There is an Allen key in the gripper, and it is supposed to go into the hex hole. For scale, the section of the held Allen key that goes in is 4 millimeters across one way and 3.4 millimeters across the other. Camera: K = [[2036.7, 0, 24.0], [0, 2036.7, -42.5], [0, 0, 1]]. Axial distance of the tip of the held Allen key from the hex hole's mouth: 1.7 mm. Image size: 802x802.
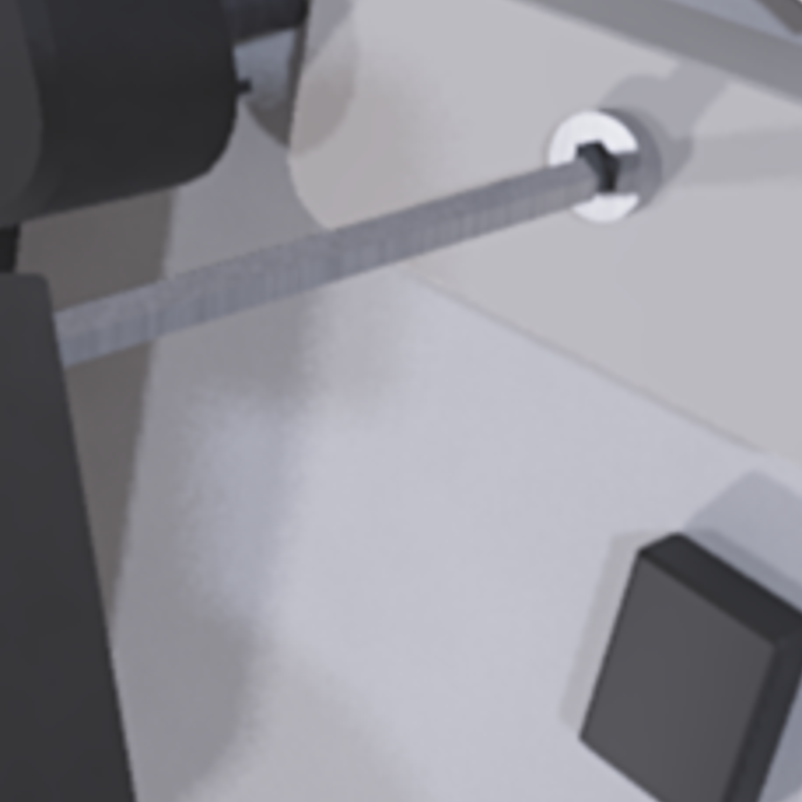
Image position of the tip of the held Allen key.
[581, 180]
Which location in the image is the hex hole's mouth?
[595, 167]
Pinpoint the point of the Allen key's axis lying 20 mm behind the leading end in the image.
[381, 240]
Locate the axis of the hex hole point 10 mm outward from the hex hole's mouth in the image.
[515, 188]
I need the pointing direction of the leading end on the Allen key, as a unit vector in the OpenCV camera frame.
[0.85, -0.16, 0.50]
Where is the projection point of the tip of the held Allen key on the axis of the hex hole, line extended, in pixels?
[582, 170]
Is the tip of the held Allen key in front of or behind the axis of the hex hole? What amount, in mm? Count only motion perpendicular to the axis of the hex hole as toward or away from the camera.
0 mm
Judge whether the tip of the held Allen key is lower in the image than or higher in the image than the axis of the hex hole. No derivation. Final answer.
lower
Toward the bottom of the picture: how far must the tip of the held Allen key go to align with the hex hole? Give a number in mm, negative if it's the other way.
-1
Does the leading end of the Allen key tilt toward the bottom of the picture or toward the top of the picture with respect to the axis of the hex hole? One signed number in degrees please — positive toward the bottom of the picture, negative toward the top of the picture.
-1
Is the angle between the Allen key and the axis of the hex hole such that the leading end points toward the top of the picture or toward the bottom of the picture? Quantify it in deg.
up, 1 degree
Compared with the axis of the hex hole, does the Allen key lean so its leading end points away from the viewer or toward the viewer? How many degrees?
toward, 10 degrees
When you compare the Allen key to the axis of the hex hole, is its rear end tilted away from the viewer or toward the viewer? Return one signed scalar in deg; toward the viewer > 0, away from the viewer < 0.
-10
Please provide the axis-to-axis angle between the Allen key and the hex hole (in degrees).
10 degrees
